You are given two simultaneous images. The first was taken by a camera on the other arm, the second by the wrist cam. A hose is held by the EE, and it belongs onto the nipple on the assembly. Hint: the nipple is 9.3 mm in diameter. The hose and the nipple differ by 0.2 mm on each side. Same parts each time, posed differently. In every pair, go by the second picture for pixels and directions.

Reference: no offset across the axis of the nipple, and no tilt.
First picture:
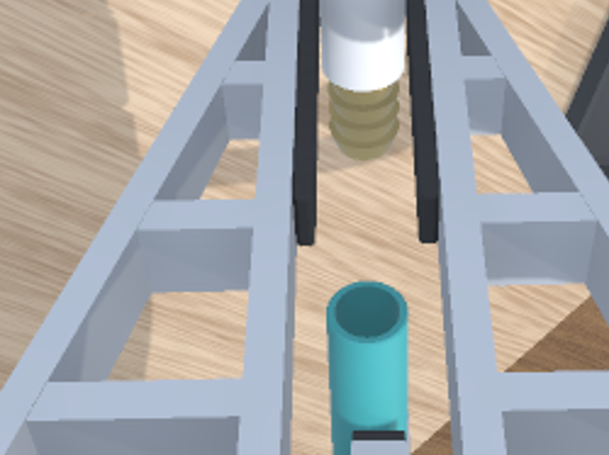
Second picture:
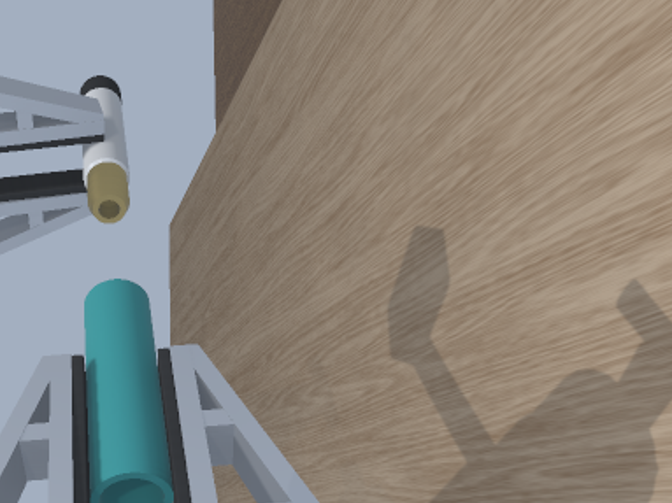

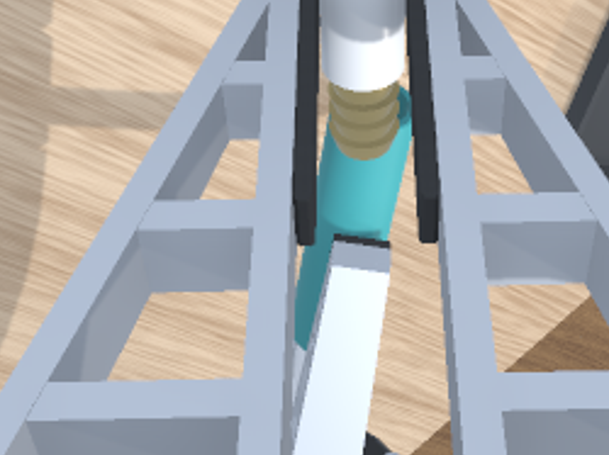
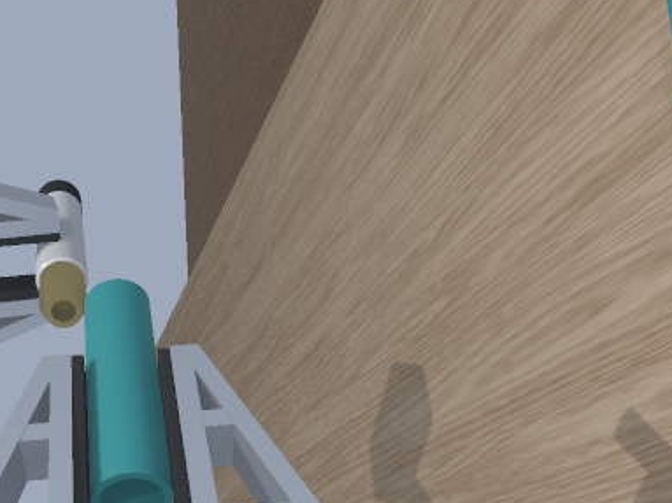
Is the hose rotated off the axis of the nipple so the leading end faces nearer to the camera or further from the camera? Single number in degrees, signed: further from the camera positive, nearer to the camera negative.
-10

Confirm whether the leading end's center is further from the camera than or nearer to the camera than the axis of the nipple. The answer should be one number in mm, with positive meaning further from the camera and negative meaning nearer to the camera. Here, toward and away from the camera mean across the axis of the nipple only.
-1.1

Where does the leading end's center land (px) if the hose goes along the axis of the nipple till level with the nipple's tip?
(116, 300)

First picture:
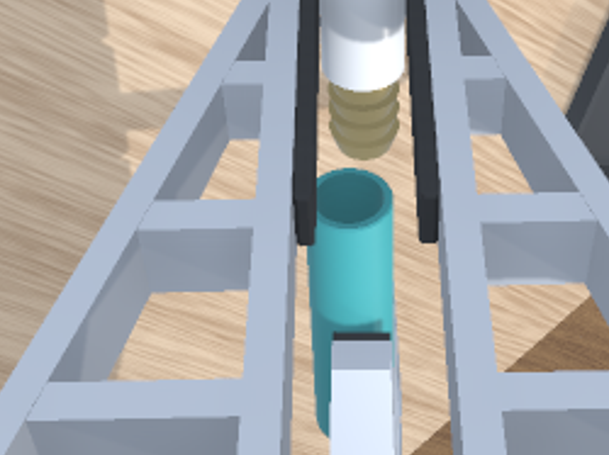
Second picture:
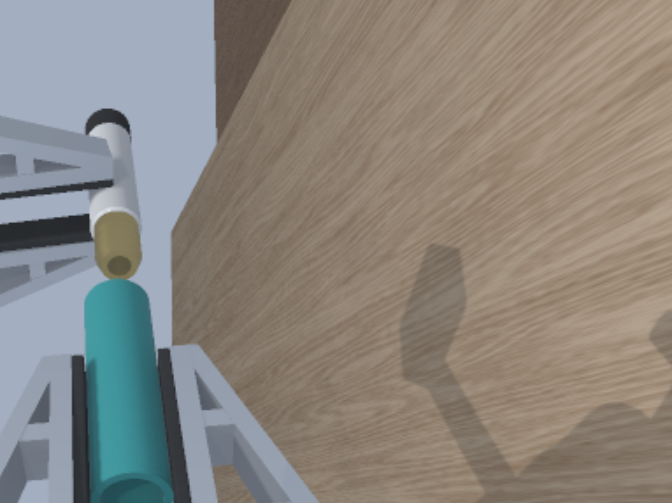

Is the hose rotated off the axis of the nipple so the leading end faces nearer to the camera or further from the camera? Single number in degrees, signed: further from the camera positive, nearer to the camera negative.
0

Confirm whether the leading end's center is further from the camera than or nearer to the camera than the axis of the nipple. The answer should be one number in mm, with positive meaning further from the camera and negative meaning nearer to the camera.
+2.2

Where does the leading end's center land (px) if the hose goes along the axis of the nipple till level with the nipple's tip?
(114, 275)
